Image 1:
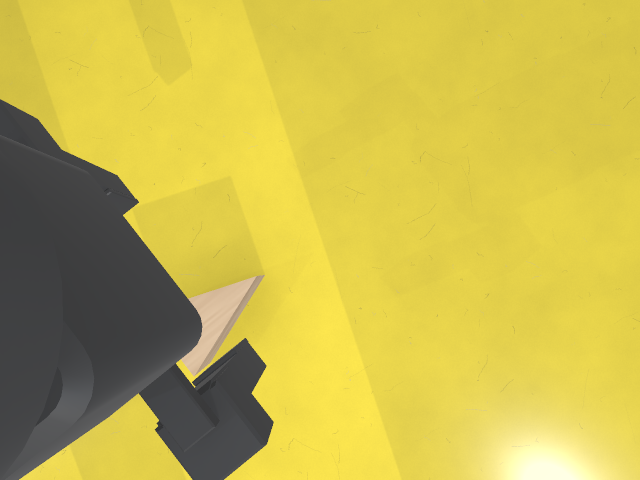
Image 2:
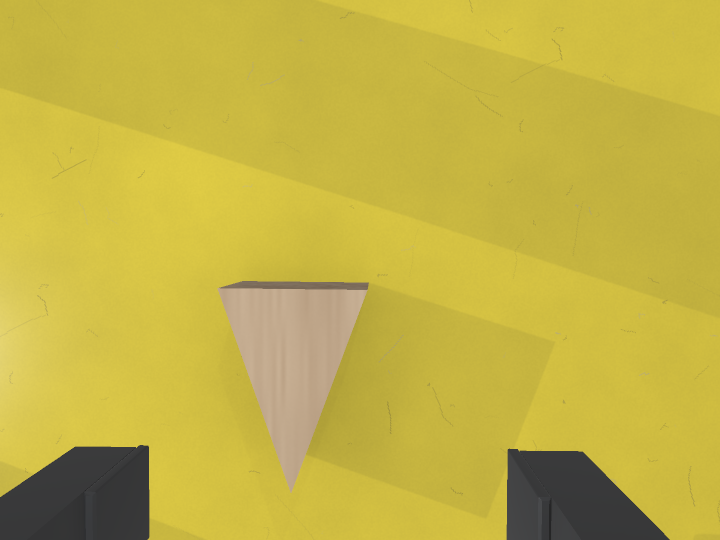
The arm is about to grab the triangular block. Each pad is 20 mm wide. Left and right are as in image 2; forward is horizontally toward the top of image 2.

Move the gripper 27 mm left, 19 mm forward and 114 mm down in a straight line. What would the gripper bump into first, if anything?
The table
